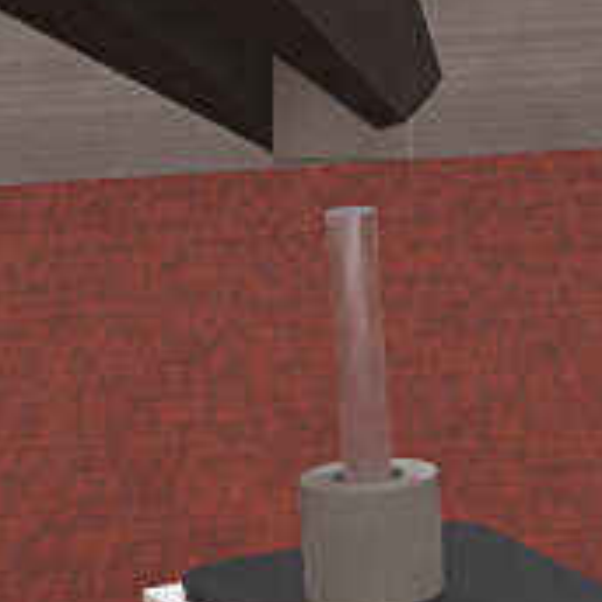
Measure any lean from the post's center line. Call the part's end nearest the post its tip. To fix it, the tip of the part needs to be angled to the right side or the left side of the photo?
It needs to be angled to the right side.
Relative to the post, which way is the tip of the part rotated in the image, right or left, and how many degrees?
Left, 4 degrees
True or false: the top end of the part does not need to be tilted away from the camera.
True
